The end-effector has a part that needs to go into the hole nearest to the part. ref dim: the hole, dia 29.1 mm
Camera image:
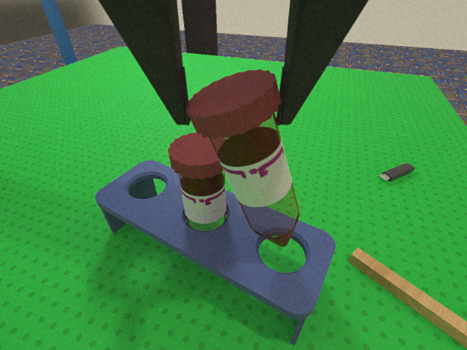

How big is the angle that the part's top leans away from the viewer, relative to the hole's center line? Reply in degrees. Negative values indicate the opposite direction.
-6
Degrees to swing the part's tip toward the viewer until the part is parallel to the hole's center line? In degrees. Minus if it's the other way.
6
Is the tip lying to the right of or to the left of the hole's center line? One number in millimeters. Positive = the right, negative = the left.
-0.8
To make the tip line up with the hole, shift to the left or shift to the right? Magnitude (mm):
Right, 0.8 mm
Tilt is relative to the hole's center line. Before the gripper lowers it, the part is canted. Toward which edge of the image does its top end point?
Left
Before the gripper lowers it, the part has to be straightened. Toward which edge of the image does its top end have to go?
Right
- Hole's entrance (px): x=282, y=248
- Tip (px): x=282, y=241
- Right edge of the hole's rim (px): x=307, y=255
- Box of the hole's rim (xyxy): [258, 229, 307, 270]
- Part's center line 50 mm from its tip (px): x=261, y=182
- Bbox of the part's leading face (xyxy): [276, 237, 288, 247]
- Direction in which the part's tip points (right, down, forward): [0.32, 0.73, 0.60]
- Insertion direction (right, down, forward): [0.00, 0.78, 0.63]
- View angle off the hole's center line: 36°
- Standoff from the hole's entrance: 5.4 mm
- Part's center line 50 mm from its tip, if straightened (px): x=295, y=177
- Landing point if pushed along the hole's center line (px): x=281, y=247
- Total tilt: 19°
